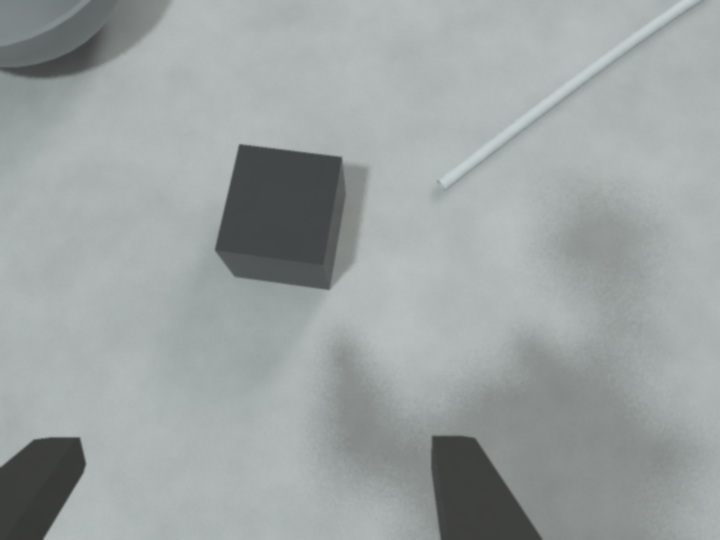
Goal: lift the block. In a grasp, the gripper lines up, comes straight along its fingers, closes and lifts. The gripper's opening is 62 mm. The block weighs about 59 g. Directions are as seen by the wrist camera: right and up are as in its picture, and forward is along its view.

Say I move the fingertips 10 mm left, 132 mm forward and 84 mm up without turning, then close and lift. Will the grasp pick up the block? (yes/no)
no

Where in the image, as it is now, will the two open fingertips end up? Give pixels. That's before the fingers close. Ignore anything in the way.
[208, 137] and [365, 135]

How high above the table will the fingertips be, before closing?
37 mm
